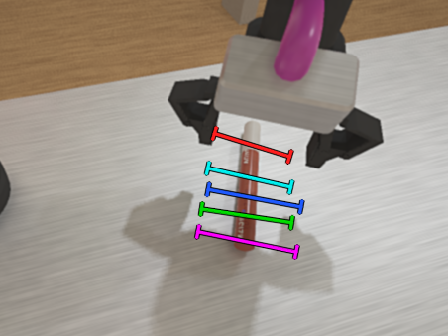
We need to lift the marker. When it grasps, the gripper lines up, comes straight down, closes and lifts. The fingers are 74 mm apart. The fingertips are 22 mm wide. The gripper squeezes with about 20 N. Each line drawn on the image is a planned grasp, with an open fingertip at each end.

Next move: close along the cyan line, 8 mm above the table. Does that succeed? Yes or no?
Yes
